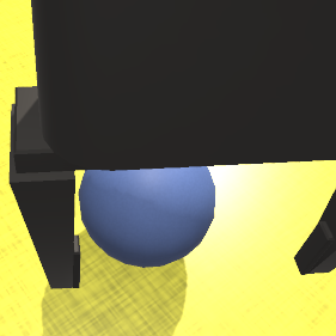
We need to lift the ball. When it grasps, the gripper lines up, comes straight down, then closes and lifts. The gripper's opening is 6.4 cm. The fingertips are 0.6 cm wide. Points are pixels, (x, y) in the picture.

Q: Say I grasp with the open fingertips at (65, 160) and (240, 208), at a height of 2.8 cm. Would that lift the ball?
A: Yes
